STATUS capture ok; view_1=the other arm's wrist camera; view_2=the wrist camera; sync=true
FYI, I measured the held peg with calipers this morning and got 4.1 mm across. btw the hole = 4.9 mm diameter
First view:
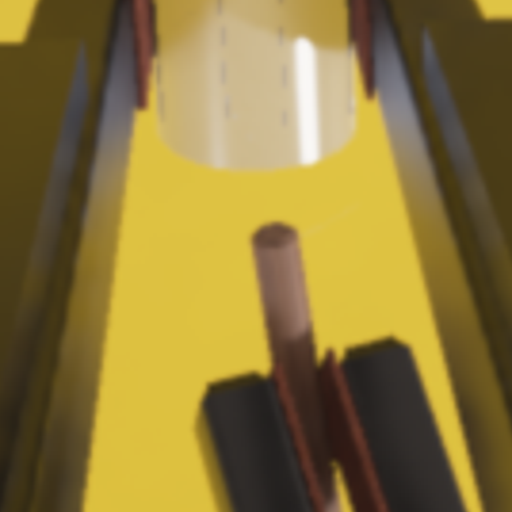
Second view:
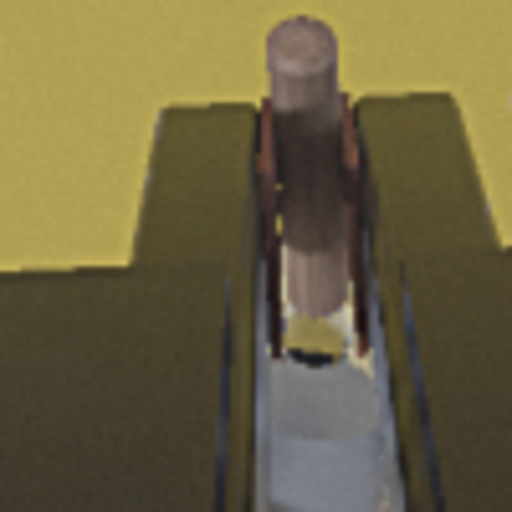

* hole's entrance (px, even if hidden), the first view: (256, 126)
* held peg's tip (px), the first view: (273, 230)
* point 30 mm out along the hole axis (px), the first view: (272, 441)
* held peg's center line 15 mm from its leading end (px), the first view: (298, 388)
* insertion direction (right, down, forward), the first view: [-0.07, -0.96, -0.28]
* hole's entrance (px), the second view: (315, 333)
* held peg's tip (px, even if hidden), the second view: (318, 294)
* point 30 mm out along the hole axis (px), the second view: (346, 81)
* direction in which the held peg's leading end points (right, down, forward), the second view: [0.10, 0.59, 0.80]
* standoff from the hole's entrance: 0.9 cm
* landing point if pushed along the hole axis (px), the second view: (310, 360)
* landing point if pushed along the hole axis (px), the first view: (268, 135)
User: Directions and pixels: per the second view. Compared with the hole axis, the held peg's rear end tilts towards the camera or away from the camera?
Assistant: towards
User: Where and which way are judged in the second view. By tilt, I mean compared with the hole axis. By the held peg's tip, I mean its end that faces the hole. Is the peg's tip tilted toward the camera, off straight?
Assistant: No.
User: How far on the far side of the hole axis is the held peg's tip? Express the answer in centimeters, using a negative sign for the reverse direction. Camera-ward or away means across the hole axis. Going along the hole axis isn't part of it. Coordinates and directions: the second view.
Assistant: -0.2
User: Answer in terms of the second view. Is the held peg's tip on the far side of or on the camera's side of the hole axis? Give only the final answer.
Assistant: camera's side
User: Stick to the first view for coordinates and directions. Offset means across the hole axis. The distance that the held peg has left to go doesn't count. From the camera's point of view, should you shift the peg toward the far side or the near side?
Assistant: The far side
